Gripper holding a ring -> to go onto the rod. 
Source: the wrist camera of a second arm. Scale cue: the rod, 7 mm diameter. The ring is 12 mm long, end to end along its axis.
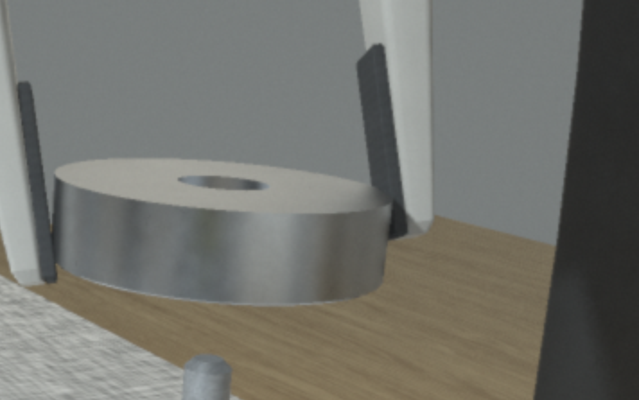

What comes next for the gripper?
It's lined up and straight, so slide it straight on.
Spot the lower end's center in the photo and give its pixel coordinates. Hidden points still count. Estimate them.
(217, 264)
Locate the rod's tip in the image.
(208, 358)
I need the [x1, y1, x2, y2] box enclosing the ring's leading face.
[51, 232, 382, 306]
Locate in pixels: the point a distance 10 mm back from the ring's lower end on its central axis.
(223, 194)
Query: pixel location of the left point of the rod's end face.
(194, 357)
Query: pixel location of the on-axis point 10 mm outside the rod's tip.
(214, 291)
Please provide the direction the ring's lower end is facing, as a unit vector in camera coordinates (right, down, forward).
[-0.08, 0.96, 0.29]
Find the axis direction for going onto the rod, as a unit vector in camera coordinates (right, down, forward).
[-0.08, 0.96, 0.28]
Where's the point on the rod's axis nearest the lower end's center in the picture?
(216, 263)
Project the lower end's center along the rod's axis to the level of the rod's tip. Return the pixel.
(209, 359)
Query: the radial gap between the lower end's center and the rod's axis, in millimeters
0.8 mm
